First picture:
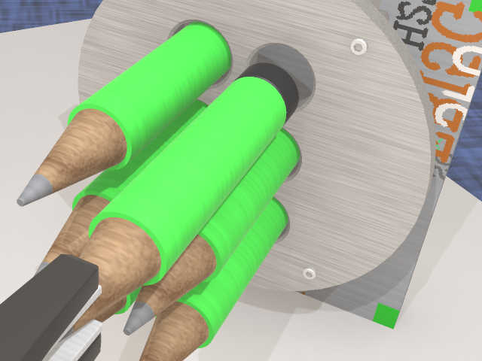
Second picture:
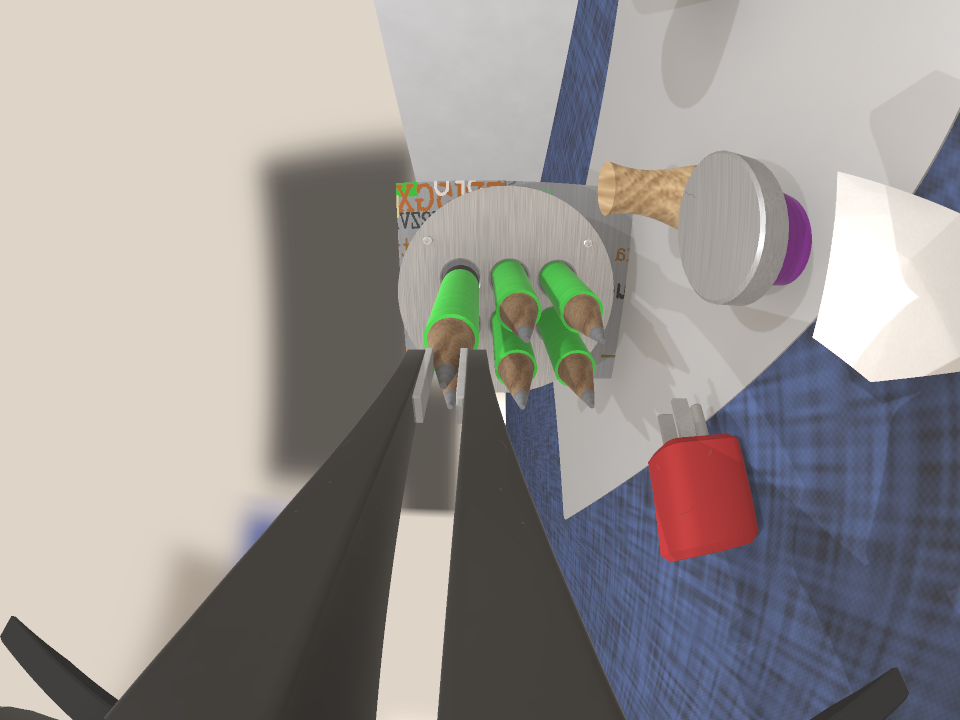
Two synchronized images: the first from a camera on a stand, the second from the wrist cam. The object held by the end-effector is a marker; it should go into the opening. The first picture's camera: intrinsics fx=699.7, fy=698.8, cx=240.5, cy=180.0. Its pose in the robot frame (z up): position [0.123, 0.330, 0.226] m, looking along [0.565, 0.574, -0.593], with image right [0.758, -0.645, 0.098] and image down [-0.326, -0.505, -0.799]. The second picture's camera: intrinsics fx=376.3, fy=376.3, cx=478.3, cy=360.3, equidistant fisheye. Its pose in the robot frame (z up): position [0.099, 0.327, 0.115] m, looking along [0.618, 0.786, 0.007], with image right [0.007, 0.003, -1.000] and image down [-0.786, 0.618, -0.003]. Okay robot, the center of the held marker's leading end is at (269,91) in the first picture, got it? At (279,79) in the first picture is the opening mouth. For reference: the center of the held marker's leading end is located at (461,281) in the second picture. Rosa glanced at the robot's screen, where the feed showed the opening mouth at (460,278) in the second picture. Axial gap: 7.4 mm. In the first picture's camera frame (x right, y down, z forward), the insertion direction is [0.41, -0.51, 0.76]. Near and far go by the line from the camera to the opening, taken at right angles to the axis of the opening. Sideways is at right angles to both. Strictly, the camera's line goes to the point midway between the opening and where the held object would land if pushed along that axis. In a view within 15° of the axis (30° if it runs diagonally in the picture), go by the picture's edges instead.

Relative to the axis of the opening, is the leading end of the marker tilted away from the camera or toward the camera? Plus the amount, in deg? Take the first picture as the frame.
0°
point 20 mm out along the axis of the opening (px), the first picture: (252,108)
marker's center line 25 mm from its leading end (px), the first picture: (233,131)
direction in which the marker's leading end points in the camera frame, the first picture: [0.41, -0.52, 0.75]
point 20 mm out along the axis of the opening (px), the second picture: (458,288)
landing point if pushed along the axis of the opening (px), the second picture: (461,278)
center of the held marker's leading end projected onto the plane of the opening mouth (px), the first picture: (278,81)
